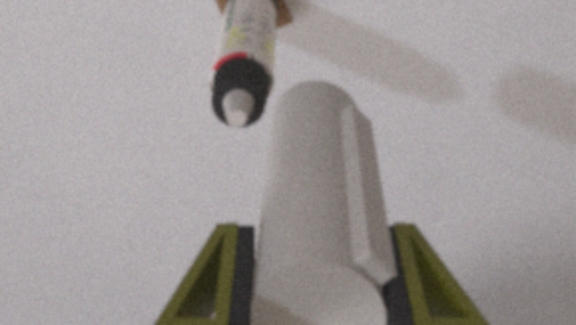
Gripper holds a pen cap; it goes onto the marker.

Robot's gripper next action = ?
Move the pen cap 14.2 mm to the left and 1.9 mm further from the camera. Then guide it straight on.
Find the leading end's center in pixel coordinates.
(315, 120)
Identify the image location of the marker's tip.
(236, 118)
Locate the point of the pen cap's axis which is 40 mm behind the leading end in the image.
(316, 266)
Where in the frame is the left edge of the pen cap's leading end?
(271, 118)
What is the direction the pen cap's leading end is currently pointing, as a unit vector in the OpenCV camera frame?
[0.03, -0.26, 0.96]
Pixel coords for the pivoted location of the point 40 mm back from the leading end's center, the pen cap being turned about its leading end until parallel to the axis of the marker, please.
(326, 276)
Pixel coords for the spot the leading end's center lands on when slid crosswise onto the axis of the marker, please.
(235, 127)
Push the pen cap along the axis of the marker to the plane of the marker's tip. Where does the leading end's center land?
(314, 111)
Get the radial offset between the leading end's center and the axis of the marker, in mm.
14.3 mm
